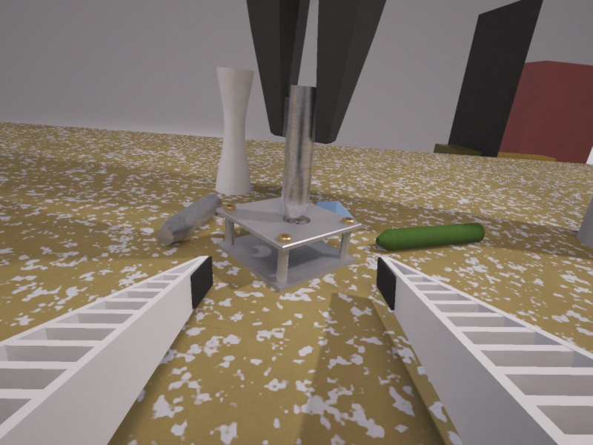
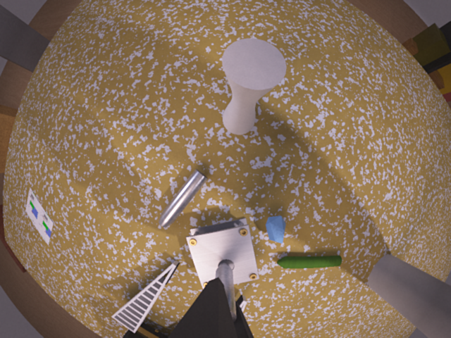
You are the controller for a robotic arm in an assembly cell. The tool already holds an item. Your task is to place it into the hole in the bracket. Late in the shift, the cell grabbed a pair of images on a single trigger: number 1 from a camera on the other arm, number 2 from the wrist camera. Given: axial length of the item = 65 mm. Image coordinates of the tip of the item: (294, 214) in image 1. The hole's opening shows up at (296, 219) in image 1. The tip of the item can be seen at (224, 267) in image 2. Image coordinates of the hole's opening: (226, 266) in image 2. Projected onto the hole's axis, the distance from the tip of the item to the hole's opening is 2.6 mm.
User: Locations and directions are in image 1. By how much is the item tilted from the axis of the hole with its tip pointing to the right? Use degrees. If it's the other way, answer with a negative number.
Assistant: 0
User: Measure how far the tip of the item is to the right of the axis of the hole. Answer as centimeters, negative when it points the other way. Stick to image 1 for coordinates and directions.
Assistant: -0.2
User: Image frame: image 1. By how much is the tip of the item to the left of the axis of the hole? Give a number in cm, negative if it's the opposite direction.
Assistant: 0.2
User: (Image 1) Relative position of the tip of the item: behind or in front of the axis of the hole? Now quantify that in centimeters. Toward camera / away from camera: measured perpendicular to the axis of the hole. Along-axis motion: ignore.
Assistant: in front, 0.1 cm
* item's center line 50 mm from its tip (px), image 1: (302, 118)
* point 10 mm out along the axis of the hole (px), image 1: (298, 201)
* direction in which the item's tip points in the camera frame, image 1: [-0.08, 0.93, 0.36]
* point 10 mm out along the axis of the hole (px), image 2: (226, 271)
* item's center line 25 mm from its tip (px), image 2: (224, 282)
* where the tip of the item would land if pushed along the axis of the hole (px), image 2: (224, 266)
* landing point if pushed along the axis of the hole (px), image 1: (293, 219)
